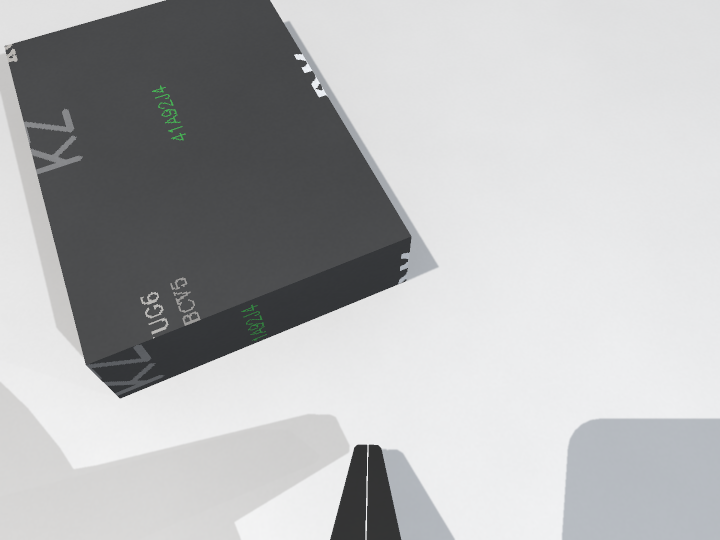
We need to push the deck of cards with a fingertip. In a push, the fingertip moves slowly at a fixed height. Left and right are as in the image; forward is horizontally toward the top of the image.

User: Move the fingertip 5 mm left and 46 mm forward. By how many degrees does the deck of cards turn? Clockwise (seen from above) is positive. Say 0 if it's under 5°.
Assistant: -8

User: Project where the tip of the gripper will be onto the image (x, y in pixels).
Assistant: (341, 245)

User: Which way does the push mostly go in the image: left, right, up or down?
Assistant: up

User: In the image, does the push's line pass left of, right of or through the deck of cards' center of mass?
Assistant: Right of it

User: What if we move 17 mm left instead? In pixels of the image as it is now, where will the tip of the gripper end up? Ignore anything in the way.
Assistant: (273, 455)

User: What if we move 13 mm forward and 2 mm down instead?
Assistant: (367, 391)

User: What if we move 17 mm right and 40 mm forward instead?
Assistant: (445, 267)
